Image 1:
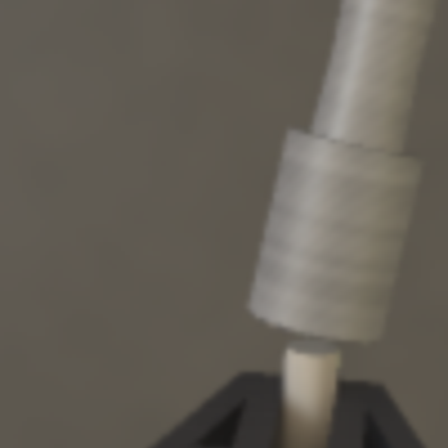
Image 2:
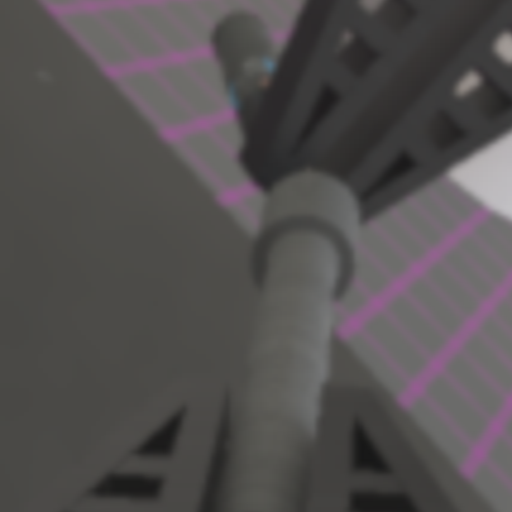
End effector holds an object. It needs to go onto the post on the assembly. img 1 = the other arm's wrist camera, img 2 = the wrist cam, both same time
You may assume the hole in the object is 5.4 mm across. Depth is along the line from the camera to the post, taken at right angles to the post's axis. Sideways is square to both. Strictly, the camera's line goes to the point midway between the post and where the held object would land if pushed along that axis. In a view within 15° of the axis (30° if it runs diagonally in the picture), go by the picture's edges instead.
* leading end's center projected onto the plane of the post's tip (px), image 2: (308, 212)
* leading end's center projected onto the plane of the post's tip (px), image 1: (312, 347)

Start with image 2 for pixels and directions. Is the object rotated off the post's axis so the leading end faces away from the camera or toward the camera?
away

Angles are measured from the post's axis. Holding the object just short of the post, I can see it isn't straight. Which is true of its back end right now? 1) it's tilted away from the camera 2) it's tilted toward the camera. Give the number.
2
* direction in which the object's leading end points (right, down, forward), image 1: [-0.22, 0.96, 0.17]
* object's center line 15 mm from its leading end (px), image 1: (349, 171)
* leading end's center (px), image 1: (314, 324)

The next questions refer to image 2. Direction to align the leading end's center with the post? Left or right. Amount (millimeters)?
0.0 mm
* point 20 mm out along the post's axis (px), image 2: (329, 267)
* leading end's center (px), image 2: (310, 217)
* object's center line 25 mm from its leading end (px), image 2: (299, 285)
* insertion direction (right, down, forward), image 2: [-0.10, -0.38, 0.92]
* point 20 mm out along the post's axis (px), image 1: (326, 141)

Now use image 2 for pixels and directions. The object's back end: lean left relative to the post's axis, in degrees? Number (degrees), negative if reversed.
9.5
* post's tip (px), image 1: (312, 347)
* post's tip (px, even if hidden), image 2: (308, 212)
